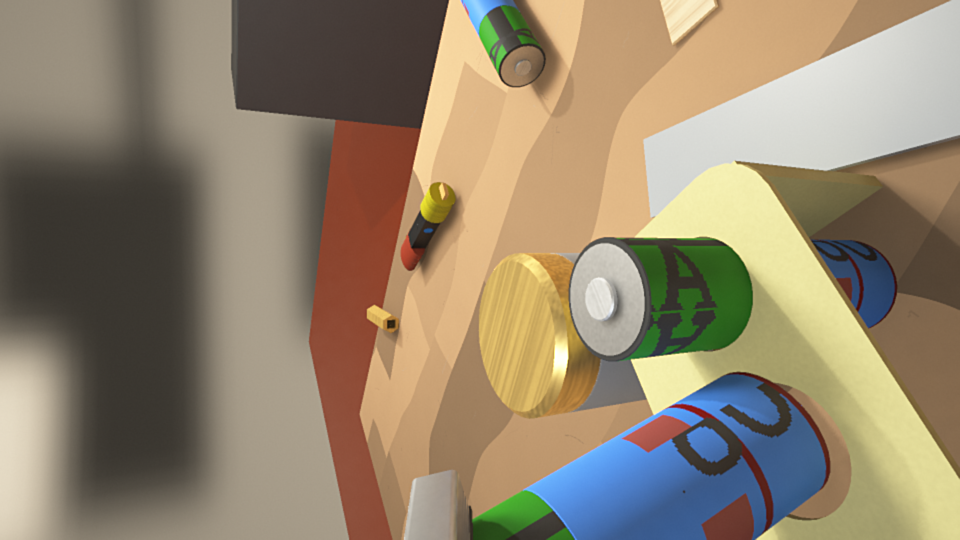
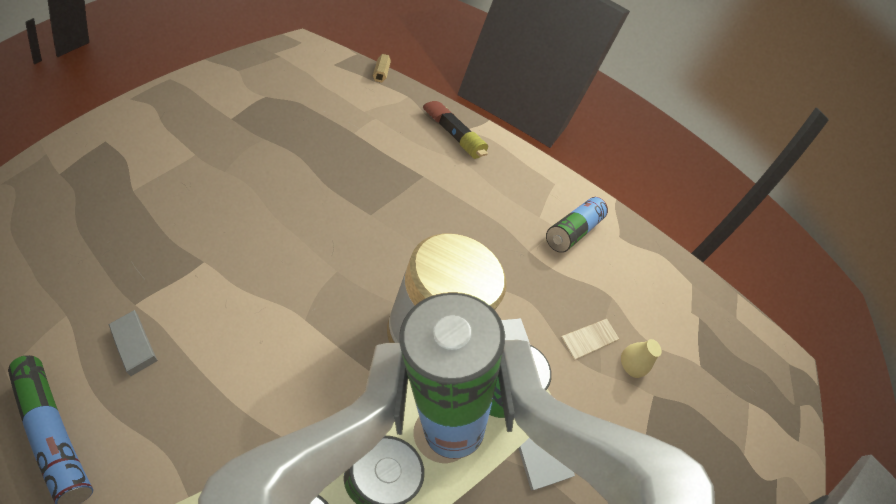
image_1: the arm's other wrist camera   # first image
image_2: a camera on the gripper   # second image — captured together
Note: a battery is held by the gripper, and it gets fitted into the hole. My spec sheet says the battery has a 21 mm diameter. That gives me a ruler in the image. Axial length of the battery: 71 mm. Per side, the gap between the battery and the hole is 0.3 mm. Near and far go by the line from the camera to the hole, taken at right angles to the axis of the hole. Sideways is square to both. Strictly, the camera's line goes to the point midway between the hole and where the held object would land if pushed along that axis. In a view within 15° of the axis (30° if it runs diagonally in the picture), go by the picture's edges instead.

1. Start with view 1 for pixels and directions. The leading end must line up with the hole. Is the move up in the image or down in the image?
Down
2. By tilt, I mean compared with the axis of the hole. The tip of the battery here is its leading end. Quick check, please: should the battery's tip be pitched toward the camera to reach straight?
No
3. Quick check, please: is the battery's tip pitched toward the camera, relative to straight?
Yes
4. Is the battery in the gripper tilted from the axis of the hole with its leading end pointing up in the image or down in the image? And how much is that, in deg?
Up, 14 degrees
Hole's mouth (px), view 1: [780, 449]
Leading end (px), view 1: [765, 431]
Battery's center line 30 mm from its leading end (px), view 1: [623, 525]
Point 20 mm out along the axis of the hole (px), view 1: [693, 472]
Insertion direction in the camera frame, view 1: [0.89, -0.02, 0.45]
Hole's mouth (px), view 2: [443, 434]
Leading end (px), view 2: [454, 430]
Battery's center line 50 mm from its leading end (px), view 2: [453, 374]
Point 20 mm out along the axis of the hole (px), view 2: [461, 419]
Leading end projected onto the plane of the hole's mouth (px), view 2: [451, 432]
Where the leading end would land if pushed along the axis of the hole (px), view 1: [778, 428]
